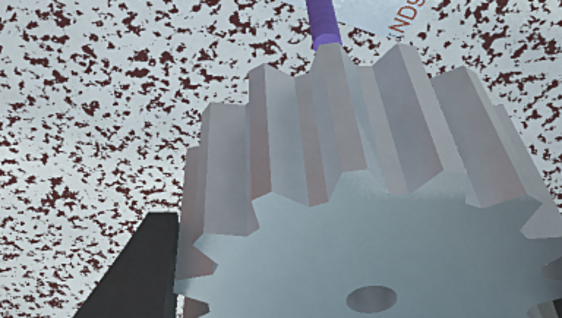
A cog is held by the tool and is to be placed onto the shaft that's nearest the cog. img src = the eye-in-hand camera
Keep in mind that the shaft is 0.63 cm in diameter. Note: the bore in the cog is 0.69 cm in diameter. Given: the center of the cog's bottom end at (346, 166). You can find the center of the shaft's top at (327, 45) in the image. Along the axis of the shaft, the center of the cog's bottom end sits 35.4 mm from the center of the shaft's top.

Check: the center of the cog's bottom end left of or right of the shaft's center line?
left
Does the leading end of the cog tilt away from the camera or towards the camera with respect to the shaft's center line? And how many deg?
2.3° towards
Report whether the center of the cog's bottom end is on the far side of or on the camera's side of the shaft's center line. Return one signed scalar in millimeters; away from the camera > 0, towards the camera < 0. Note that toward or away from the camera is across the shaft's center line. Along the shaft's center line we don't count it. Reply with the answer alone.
-2
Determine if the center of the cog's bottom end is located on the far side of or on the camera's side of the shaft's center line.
camera's side
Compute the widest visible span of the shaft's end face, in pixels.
29
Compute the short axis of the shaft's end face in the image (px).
23
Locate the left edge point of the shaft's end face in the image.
(313, 47)
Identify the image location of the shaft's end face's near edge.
(325, 33)
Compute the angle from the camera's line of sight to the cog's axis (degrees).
51.1
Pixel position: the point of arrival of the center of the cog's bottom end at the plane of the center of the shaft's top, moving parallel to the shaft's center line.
(321, 39)
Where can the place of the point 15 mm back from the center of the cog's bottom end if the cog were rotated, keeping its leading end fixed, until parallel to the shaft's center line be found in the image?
(361, 248)
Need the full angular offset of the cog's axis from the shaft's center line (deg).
2.3
